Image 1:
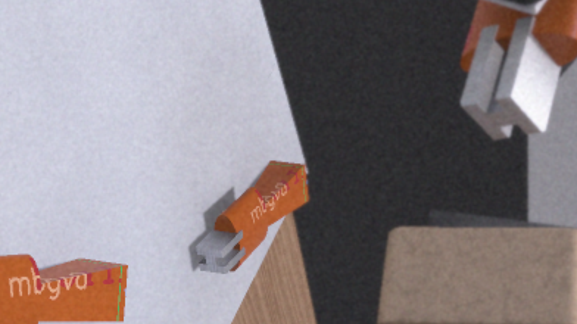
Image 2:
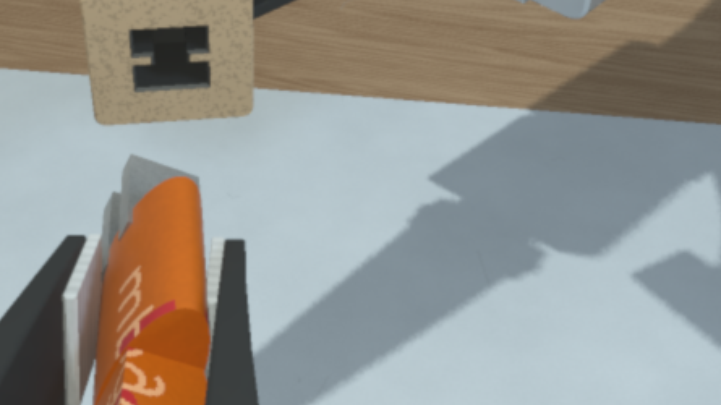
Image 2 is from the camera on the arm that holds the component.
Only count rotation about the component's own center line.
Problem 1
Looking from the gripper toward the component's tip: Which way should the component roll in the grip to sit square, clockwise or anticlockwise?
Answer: anticlockwise

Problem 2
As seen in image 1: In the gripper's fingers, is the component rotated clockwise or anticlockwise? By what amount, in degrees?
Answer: anticlockwise, 24°

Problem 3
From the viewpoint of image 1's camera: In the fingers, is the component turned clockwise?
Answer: no
